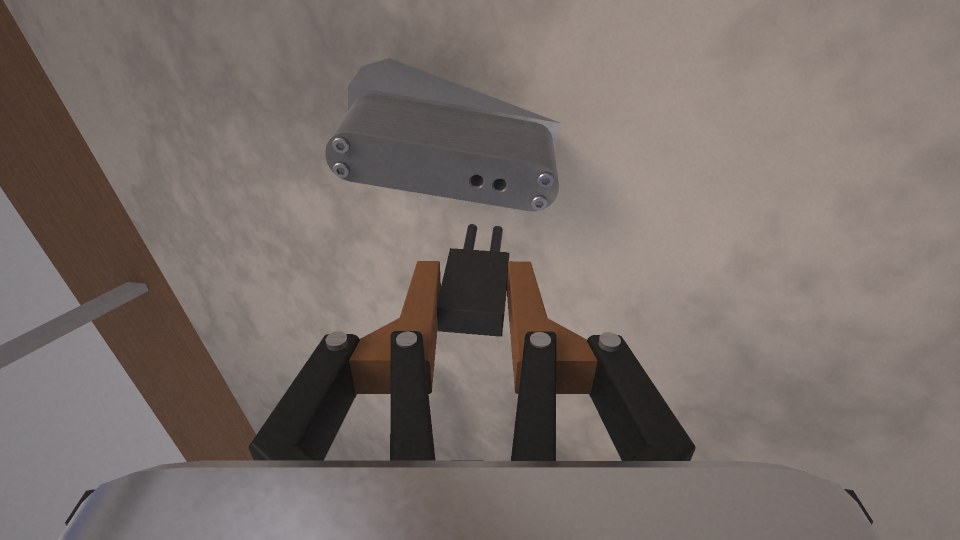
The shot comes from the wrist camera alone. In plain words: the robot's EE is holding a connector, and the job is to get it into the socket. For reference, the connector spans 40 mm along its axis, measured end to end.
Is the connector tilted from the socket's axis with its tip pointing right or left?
right
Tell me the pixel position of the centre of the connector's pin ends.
[485, 228]
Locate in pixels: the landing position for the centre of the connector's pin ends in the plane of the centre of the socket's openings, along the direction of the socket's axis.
[487, 193]
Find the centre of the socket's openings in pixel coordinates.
[488, 183]
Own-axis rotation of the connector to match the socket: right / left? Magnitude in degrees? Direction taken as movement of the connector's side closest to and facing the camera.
right, 9°
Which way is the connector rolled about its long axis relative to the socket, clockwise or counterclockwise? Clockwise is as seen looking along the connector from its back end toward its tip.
counterclockwise
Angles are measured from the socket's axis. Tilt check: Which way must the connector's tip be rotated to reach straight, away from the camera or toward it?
The tip must be rotated 3° away from the camera.
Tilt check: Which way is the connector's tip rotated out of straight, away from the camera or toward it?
The tip is rotated 3° toward the camera.
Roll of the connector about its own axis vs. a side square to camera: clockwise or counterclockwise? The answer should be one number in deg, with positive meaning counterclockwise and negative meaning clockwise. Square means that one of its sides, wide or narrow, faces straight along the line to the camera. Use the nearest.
+7
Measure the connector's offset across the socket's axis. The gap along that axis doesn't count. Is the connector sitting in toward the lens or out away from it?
out
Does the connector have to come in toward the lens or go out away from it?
in
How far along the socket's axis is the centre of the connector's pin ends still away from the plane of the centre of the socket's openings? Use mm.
22 mm
